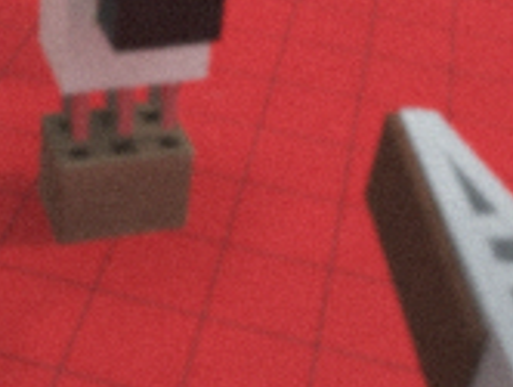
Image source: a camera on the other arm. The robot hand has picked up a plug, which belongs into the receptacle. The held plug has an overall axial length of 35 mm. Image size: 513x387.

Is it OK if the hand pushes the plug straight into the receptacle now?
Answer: Yes. It's lined up and straight, so slide it straight in.
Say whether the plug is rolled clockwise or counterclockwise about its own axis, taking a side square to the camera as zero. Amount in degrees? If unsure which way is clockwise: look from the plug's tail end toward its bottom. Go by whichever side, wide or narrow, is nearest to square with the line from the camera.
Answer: counterclockwise, 19 deg
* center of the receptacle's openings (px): (116, 132)
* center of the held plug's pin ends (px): (116, 117)
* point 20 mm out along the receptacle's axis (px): (123, 35)
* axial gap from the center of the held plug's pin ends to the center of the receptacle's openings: 3.3 mm
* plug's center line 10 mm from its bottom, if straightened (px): (120, 69)
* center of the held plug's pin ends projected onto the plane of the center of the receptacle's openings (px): (115, 132)
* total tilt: 0 deg
